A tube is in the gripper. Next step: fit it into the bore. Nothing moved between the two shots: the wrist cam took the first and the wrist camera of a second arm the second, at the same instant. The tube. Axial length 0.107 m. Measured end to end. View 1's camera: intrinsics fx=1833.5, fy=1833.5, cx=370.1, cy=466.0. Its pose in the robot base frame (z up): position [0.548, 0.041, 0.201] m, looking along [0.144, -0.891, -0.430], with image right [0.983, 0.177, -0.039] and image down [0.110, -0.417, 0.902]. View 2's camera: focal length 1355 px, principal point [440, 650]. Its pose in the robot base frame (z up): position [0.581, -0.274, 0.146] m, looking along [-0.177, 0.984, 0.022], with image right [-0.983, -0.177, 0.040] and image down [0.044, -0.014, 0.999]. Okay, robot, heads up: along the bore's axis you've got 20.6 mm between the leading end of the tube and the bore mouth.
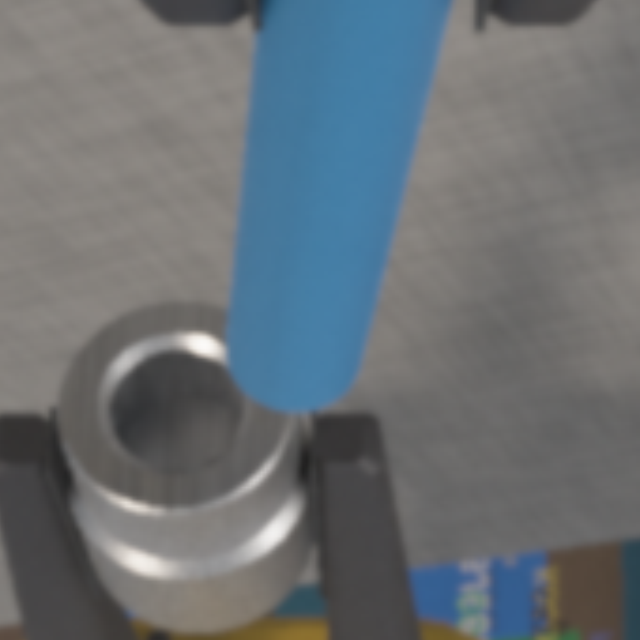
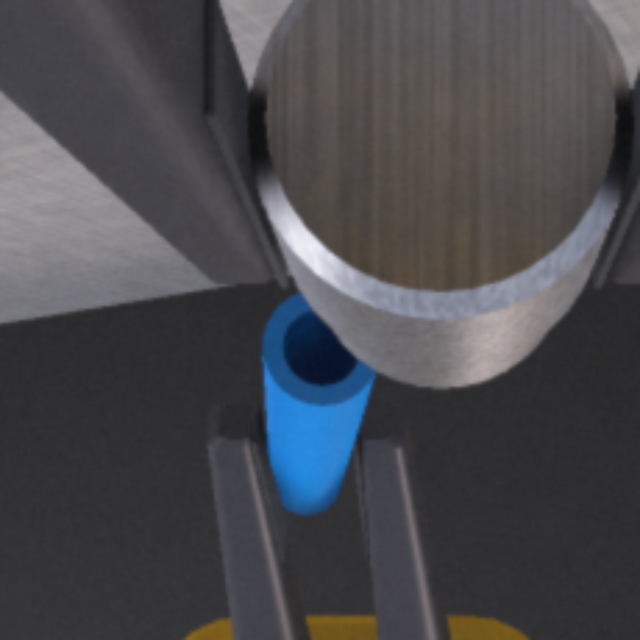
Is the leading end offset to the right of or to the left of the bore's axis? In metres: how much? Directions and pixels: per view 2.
left, 0.0144 m
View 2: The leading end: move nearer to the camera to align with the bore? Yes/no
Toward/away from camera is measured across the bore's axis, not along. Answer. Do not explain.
no
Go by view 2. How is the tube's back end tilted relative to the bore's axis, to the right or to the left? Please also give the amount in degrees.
left, 7 degrees
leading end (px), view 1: [293, 349]
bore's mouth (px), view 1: [175, 403]
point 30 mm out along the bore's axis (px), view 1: [144, 263]
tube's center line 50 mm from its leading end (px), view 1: [346, 45]
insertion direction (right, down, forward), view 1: [0.00, 0.41, 0.91]
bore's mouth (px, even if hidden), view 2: [440, 259]
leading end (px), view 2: [321, 347]
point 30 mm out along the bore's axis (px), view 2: [440, 329]
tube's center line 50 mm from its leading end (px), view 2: [312, 426]
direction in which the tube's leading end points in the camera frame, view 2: [0.12, -0.02, -0.99]
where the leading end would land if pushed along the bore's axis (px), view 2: [303, 302]
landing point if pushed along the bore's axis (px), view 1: [301, 438]
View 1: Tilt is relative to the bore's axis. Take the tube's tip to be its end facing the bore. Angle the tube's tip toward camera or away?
toward
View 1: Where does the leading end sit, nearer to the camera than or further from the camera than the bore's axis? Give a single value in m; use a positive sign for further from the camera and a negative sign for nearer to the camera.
-0.0065
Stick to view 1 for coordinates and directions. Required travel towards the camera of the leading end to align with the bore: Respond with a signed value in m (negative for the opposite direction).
-0.0065
